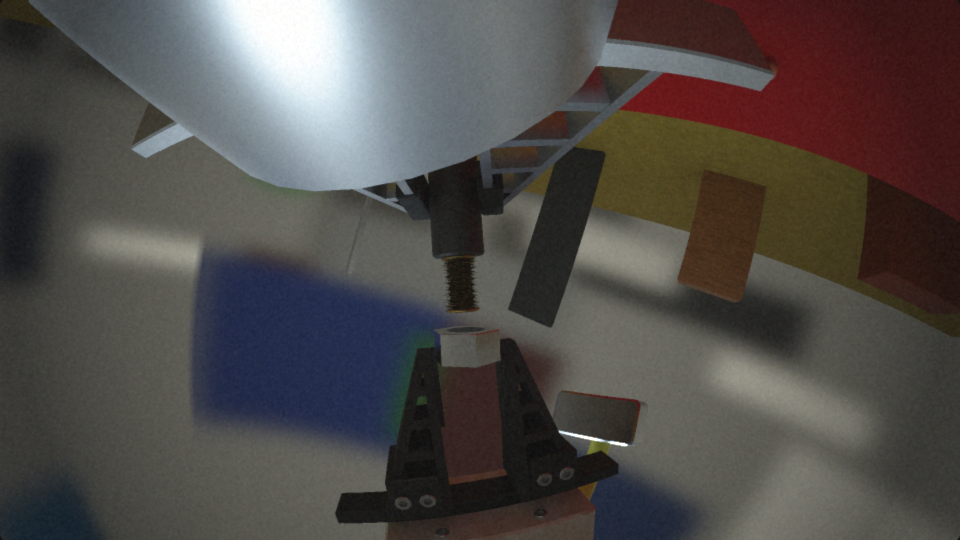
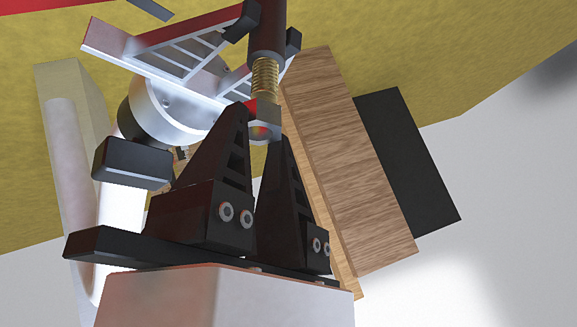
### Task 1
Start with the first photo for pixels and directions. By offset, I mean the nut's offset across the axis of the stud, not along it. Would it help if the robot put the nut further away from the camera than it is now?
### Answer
Yes
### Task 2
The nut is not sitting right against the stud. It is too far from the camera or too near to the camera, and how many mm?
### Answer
Too near to the camera, by 3 mm.
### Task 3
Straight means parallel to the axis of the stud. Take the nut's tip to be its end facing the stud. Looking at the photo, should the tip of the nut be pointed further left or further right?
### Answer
It should be pointed further left.
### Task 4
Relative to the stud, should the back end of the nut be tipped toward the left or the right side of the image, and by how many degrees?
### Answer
Toward the right side, 2 degrees
